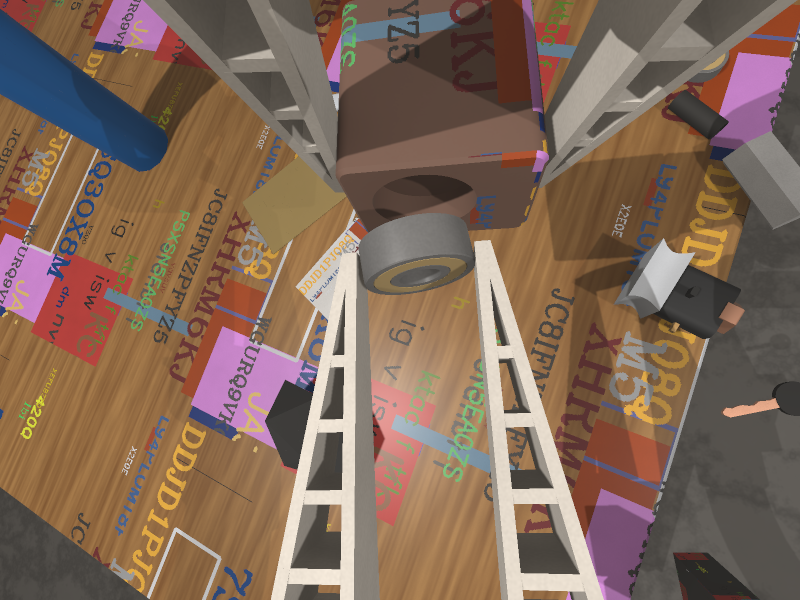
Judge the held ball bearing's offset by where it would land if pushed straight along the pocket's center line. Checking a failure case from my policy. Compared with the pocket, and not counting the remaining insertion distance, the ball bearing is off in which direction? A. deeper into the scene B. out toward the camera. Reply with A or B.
B

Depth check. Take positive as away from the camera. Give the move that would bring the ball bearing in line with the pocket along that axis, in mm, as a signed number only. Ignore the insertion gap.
+4.2

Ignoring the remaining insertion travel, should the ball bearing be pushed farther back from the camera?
Yes.

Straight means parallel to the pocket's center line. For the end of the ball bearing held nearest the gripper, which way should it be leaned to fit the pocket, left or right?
left

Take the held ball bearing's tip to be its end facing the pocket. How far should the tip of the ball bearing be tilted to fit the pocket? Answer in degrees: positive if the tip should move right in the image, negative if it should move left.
+11°

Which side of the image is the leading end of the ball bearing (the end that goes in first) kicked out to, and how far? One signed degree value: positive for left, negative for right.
11°

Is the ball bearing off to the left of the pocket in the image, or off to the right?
It's off to the left.
